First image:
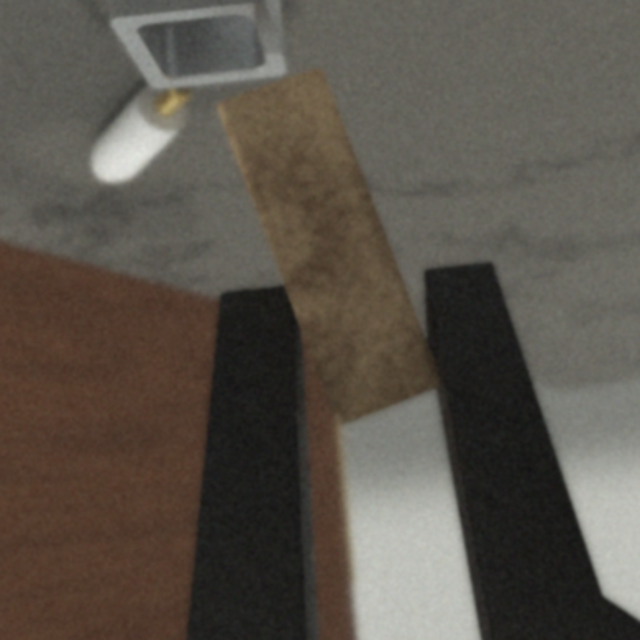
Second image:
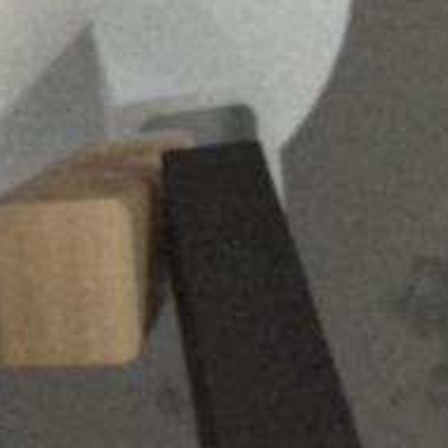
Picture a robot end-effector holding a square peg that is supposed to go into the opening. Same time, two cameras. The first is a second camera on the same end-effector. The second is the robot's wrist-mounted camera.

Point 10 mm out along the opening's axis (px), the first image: [210, 128]
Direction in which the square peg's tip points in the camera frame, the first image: [-0.36, -0.93, 0.03]
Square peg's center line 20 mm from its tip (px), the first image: [335, 261]
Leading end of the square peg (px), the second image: [141, 198]
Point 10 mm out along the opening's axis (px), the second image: [216, 198]
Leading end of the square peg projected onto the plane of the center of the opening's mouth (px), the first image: [268, 42]
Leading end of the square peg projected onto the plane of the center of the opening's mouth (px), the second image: [134, 176]
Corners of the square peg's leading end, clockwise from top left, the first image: [214, 103], [322, 65], [324, 95], [229, 129]
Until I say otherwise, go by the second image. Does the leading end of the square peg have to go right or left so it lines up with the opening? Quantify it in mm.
7 mm right
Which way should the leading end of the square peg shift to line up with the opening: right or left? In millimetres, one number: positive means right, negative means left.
7
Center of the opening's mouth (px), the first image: [204, 49]
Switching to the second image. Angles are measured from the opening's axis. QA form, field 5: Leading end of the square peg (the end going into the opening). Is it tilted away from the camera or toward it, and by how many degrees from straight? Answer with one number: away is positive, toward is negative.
14.6°
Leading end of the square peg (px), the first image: [273, 99]
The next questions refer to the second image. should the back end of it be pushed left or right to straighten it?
right
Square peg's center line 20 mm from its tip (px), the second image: [101, 237]
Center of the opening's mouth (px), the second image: [202, 167]
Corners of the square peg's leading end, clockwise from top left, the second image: [78, 143], [196, 135], [205, 254], [88, 259]
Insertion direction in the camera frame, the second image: [-0.10, -0.31, 0.95]
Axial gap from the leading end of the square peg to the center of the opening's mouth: 7 mm
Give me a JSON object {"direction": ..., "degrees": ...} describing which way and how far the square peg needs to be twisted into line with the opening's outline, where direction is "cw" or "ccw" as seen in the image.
{"direction": "ccw", "degrees": 2.0}
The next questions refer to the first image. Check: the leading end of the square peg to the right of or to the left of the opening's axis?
Right
